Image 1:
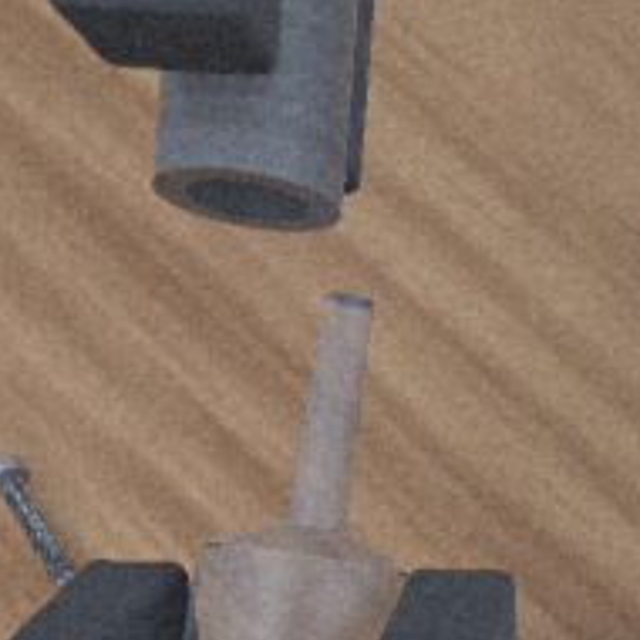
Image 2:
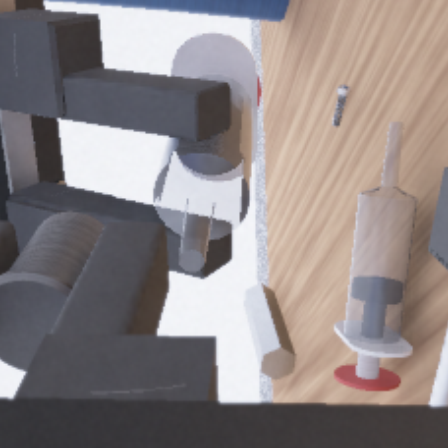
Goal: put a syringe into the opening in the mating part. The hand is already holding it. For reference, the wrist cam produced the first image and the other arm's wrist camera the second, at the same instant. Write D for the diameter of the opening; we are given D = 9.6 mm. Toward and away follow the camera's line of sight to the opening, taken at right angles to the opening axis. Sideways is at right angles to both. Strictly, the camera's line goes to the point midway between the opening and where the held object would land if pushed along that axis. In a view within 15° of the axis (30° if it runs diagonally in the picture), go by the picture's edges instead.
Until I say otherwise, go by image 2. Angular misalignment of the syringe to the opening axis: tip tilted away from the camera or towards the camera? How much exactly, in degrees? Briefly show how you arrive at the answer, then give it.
Tip at (191, 261)
50 mm back along its center line: (209, 149)
If it were straight, that would be at (215, 163)
The difference has a component of 10.6 px towards the camera
At about 4.04 px/mm, that's 10.6 / 4.04 = 2.6 mm
Its tail end leans asin(2.6 / 50) = 3° that way, so its tip points away from the camera
Answer: 3° away
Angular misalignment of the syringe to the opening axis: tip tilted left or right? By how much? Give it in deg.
3° right
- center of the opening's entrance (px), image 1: (248, 201)
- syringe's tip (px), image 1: (349, 299)
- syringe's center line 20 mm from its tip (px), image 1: (317, 509)
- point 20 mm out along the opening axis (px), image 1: (229, 455)
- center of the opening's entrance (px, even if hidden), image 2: (75, 249)
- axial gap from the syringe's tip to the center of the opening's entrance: 2.2 mm
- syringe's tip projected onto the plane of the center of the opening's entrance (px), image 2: (190, 267)
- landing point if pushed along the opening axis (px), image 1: (351, 276)
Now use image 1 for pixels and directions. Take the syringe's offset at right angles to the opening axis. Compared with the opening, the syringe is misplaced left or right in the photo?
Right
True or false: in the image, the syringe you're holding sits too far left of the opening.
False
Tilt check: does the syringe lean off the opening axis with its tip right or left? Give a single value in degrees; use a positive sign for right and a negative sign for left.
+4
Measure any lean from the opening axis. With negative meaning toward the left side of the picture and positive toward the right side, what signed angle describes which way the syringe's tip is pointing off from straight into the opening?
+4°
